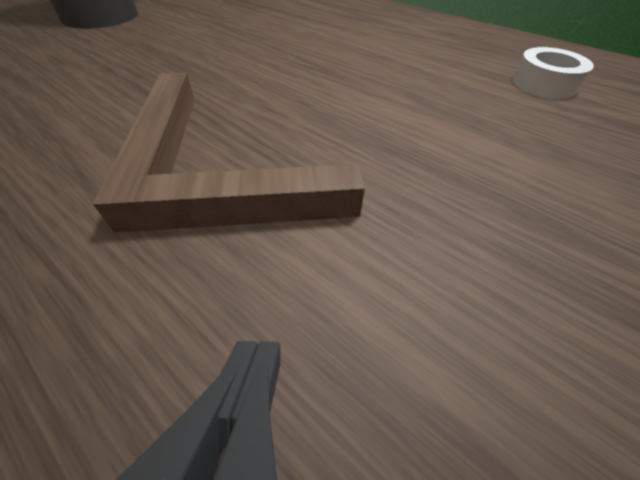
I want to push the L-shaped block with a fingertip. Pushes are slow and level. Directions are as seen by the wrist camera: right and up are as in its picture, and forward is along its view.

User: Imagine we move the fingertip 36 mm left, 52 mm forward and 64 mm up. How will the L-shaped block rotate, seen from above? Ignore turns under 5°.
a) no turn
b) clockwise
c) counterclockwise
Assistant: a
